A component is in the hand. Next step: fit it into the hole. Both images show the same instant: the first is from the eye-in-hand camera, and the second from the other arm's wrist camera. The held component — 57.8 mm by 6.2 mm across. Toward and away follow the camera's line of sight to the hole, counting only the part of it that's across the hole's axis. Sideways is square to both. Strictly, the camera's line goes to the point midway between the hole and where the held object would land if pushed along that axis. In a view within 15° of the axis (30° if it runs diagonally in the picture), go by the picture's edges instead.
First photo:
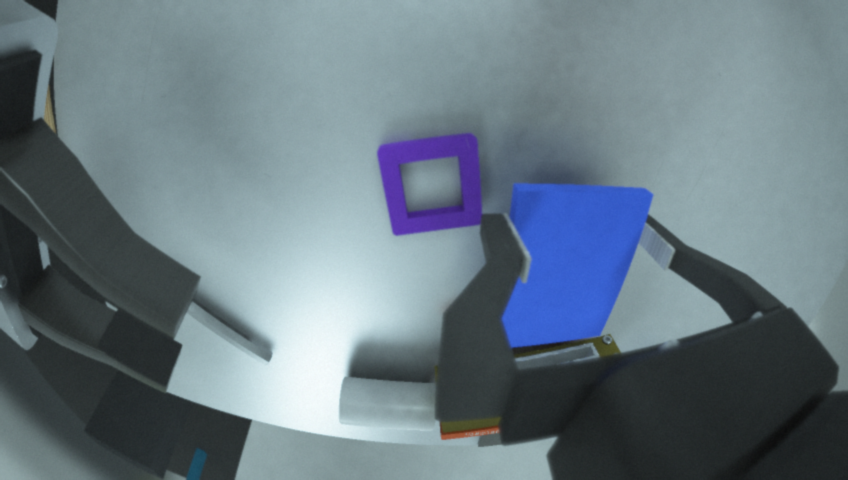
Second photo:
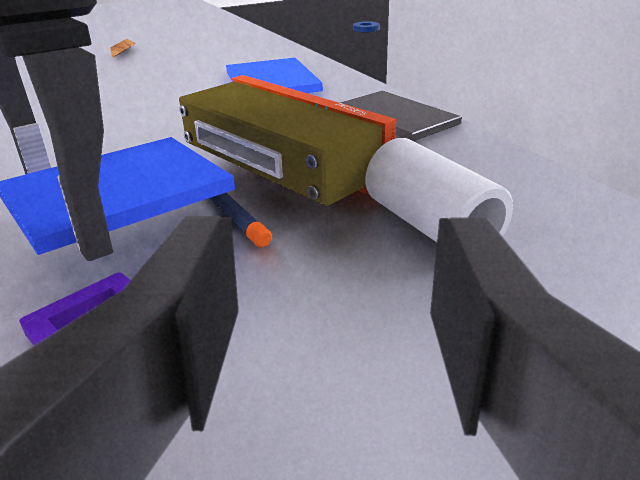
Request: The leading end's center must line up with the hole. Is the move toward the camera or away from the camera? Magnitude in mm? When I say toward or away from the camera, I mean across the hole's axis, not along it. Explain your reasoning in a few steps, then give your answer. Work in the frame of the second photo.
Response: The second photo: leading end at (201, 161), hole at (233, 148)
The first photo: leading end at (547, 338), hole at (543, 361)
Let g be the gap along the axis, d the offset away from the second photo's camera, and s the offset downward in the second photo
s ≈ 0.2 mm
In the second photo it looks 15.6 mm out along the axis: 0.85 g + 0.52 d = 15.6
In the first photo it looks -0.2 mm across the axis (right is positive): 0.6 d - 0.8 s = -0.2
Solving: g = 18.4 mm, d = -0.1 mm
Final answer: Away, 0.1 mm
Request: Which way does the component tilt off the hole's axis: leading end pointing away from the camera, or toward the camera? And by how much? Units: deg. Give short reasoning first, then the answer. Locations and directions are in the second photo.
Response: If it were straight, the component would be seen about 62° from end-on
It's seen about 67° from end-on
Its rear end leans 67 - 62 = 5° away from the camera, so its leading end points toward the camera
Final answer: Toward, 5 degrees
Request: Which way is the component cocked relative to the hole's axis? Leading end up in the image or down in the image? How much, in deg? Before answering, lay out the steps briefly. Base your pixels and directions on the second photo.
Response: Leading end at (201, 161)
50 mm back along its center line: (88, 193)
If it were straight, that would be at (94, 200)
The difference has a component of 8.8 px up in the image
At about 2.59 px/mm, that's 8.8 / 2.59 = 3.4 mm
Its rear end leans asin(3.4 / 50) = 4° that way, so its leading end points down in the image
Final answer: Down, 4 degrees
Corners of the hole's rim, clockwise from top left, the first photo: (488, 366), (590, 346), (594, 354), (490, 376)
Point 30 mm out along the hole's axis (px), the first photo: (551, 322)
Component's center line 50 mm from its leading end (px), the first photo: (575, 253)
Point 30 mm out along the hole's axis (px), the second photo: (178, 169)
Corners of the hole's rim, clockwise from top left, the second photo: (197, 126), (274, 158), (275, 172), (199, 139)
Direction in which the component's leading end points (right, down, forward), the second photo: [0.78, -0.34, 0.52]
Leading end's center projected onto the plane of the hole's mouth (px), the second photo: (234, 148)
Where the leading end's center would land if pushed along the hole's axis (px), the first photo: (543, 361)
